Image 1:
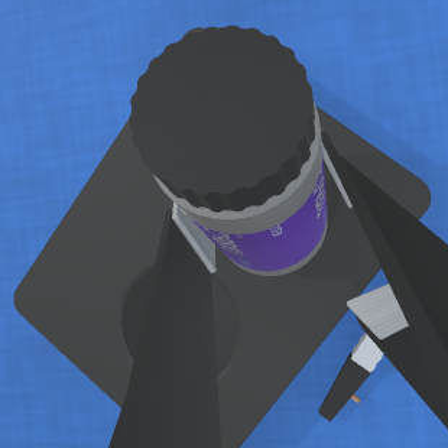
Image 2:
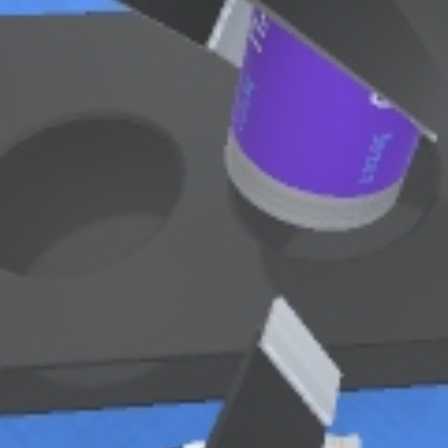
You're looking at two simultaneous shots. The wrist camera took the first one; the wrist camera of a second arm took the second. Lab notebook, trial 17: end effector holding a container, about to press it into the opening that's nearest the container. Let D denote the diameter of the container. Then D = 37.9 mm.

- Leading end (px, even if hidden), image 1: [270, 220]
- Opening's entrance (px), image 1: [269, 200]
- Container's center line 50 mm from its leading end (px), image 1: [248, 171]
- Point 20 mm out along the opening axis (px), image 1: [257, 205]
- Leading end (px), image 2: [313, 173]
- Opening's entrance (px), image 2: [335, 174]
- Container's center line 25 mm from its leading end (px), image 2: [338, 83]
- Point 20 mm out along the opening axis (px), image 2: [324, 115]
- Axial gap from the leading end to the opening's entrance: 7.3 mm
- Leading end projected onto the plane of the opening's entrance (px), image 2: [318, 193]
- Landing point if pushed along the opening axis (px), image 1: [274, 218]
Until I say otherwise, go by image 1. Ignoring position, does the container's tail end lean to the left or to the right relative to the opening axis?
Right
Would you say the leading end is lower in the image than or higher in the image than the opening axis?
Lower
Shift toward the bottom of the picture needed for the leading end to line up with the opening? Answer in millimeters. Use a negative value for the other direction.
-6.2
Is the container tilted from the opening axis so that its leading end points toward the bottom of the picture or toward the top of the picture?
Down
